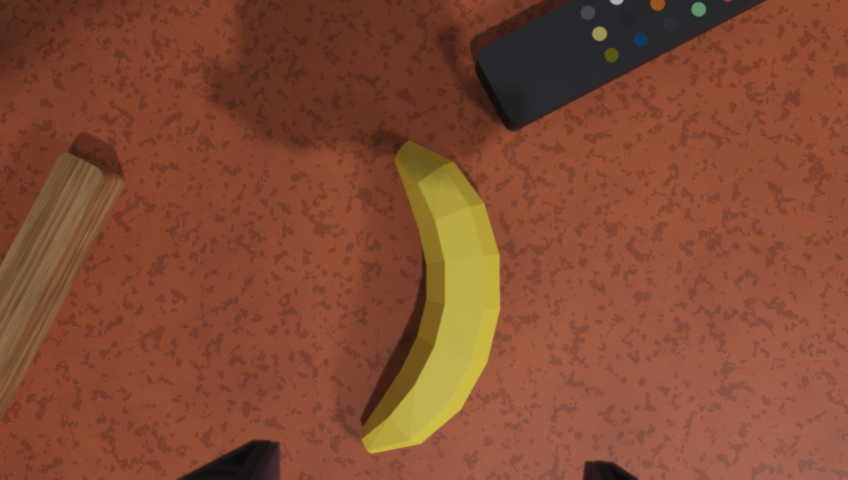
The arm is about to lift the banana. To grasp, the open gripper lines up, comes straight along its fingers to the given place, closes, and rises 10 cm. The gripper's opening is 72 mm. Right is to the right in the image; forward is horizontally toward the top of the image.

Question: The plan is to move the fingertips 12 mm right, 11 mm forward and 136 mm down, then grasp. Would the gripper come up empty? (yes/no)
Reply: no
